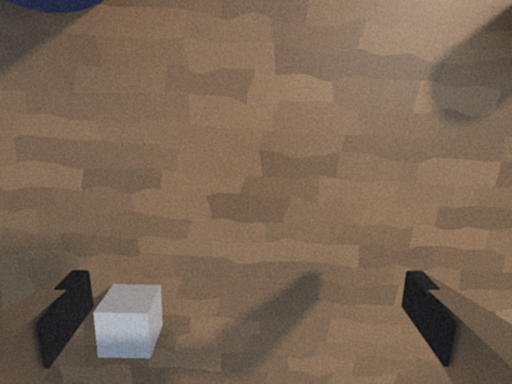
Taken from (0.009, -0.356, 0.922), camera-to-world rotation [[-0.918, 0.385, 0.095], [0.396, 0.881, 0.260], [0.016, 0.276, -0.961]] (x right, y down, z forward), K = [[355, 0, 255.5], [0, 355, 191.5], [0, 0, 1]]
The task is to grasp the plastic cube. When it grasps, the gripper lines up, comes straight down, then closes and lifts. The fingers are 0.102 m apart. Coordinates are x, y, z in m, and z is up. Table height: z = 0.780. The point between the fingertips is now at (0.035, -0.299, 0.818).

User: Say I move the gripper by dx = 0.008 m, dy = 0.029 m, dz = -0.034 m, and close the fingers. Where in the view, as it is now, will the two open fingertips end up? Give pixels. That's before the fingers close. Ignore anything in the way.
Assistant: (144, 307) and (374, 307)

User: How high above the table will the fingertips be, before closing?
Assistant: 0.005 m

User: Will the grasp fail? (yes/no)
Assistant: yes
